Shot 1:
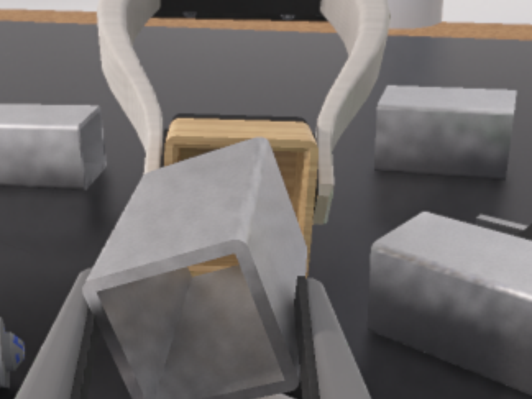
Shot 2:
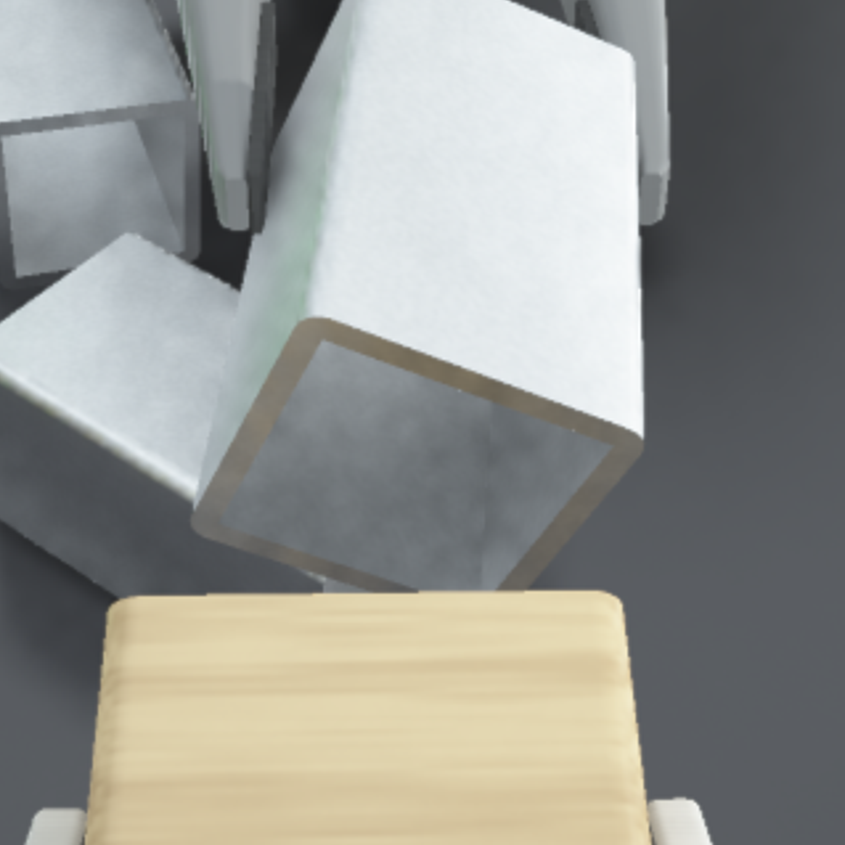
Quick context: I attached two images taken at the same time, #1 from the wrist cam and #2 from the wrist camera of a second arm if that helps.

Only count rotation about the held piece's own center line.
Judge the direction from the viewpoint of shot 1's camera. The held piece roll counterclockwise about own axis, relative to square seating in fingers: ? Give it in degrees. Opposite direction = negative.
+23
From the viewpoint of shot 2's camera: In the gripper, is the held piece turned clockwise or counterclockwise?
Clockwise
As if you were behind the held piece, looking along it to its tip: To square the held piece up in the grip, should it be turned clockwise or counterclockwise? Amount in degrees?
23 degrees clockwise
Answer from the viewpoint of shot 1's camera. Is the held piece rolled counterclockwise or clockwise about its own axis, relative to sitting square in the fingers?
Counterclockwise
